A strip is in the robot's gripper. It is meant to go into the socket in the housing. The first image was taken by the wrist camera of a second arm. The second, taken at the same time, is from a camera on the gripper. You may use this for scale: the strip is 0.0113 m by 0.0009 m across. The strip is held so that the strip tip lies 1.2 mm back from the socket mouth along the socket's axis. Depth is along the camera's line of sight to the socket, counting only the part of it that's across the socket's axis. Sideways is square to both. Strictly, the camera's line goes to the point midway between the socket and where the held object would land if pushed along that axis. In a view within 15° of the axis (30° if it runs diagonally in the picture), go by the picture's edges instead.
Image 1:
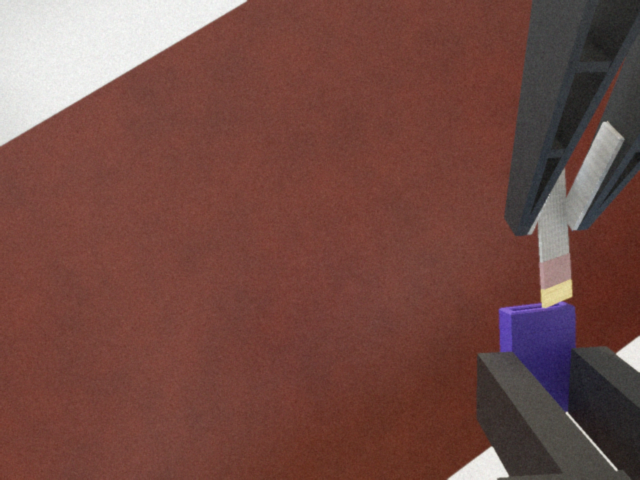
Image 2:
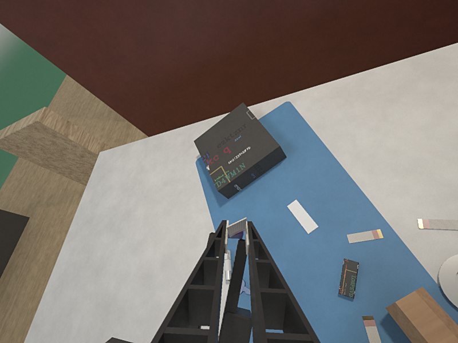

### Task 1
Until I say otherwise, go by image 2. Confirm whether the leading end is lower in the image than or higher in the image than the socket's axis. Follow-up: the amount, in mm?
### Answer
lower, 2 mm

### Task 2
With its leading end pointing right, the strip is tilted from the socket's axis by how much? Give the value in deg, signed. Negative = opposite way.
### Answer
2

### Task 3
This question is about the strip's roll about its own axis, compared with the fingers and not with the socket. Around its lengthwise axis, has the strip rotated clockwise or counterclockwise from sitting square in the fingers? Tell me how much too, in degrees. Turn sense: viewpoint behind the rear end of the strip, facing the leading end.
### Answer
counterclockwise, 27°

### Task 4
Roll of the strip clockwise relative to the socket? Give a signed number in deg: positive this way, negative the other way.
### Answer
-27

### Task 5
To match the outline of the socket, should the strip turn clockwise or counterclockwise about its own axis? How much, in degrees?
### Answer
clockwise, 27°
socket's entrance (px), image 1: (536, 306)
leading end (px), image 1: (557, 301)
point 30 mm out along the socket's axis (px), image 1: (533, 172)
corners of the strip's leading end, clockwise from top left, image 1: (542, 307), (568, 295), (572, 296), (545, 307)
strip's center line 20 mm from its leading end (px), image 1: (552, 212)
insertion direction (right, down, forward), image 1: [0.07, 0.99, 0.12]
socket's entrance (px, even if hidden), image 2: (231, 230)
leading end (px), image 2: (237, 233)
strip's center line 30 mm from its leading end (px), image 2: (236, 225)
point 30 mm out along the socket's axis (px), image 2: (232, 222)
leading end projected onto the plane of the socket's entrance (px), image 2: (237, 233)
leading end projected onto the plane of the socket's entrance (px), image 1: (557, 306)
